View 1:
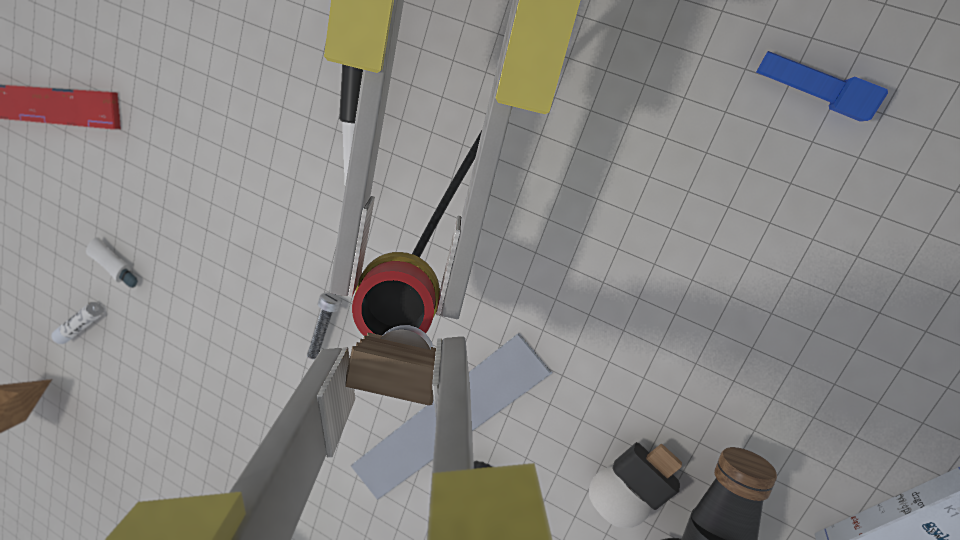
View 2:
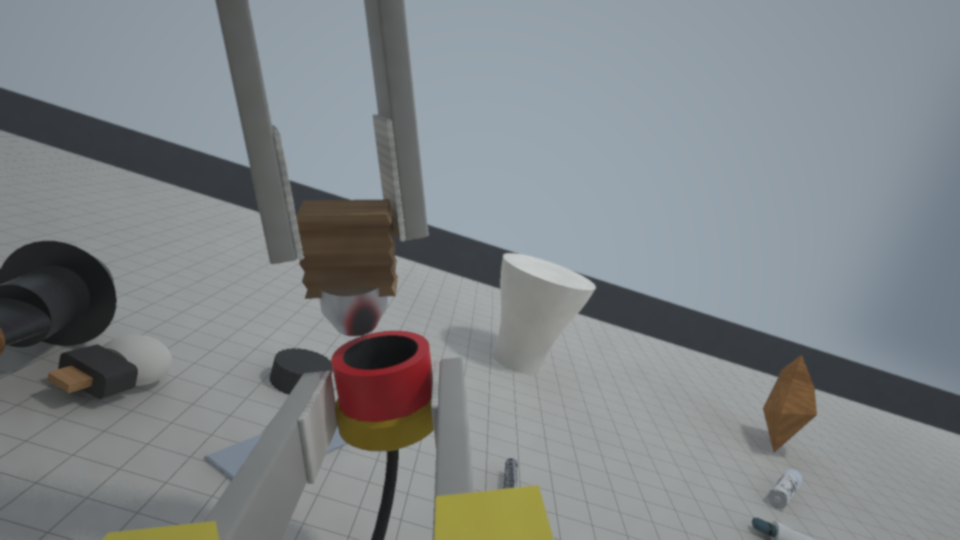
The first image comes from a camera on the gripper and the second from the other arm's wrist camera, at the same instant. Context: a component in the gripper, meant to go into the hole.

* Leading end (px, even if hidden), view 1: (407, 350)
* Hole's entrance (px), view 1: (393, 310)
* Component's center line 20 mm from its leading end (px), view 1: (400, 362)
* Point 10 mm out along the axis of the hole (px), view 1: (389, 320)
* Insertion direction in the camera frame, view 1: [-0.04, -0.26, 0.97]
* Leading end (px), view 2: (356, 324)
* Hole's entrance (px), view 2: (380, 351)
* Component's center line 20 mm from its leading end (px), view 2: (350, 268)
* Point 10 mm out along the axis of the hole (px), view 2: (376, 320)
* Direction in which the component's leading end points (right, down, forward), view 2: [-0.01, 0.87, 0.49]
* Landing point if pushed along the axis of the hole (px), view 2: (358, 336)
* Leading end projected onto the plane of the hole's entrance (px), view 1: (408, 345)

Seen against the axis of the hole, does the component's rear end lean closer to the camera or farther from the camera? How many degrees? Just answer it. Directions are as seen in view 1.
10° closer

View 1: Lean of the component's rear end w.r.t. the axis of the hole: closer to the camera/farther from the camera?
Closer

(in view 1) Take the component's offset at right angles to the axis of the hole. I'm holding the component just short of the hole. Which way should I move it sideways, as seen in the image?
Left.

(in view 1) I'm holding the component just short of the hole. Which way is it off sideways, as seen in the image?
Right.

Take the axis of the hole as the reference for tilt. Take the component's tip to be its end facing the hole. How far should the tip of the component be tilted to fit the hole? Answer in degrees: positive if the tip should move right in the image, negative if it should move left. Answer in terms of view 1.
-5°

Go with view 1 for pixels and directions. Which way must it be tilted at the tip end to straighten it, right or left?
left

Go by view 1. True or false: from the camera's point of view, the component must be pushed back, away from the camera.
False
